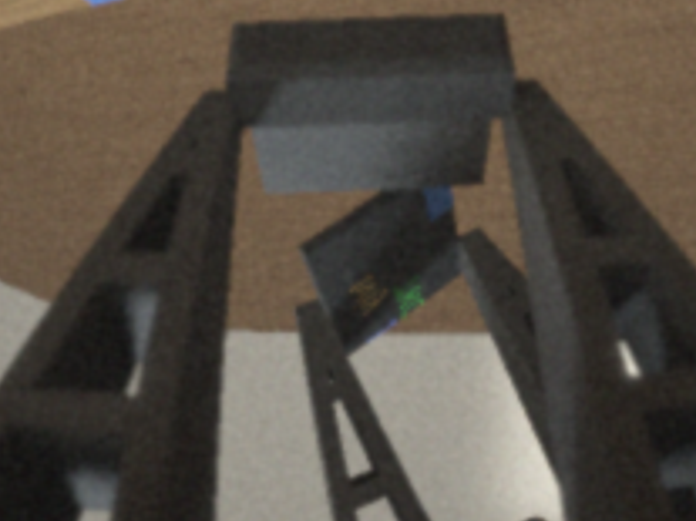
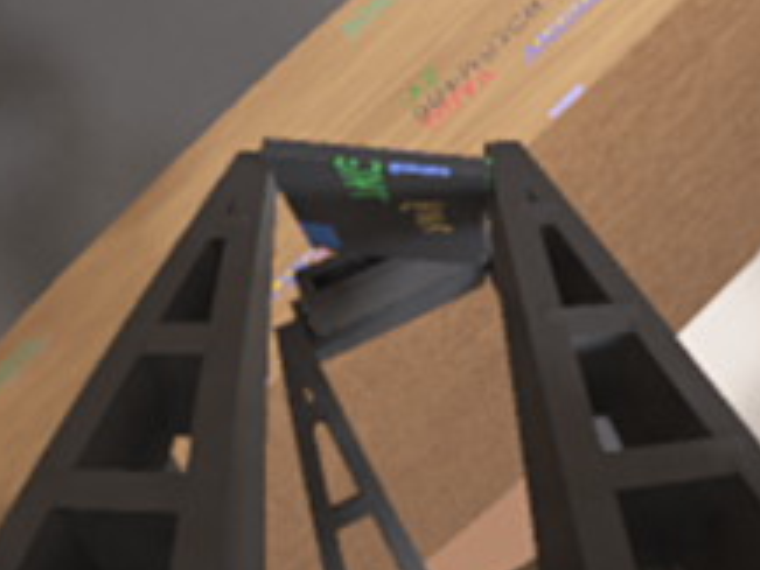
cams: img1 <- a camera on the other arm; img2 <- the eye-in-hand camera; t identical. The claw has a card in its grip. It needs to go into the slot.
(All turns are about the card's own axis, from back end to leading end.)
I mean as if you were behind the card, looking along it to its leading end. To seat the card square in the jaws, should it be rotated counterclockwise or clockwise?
Counterclockwise
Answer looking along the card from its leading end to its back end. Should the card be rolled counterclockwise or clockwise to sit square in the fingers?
Clockwise
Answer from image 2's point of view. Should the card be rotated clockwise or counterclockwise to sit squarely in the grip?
Counterclockwise
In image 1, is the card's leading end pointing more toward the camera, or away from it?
Toward
